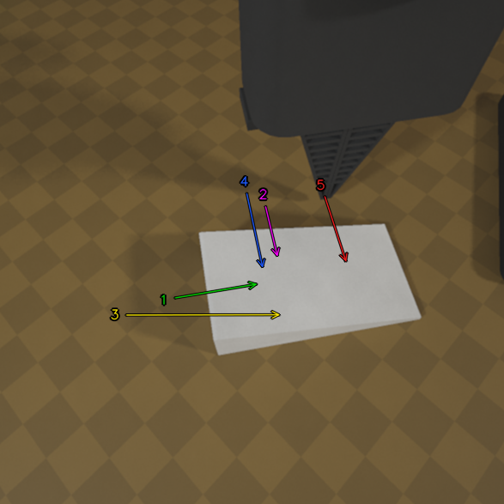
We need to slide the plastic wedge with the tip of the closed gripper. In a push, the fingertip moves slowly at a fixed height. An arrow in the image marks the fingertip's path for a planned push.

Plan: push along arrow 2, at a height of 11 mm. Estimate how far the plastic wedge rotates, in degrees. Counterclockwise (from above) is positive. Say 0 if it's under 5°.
0

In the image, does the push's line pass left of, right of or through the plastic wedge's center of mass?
Through it

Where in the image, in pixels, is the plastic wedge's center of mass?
(282, 283)
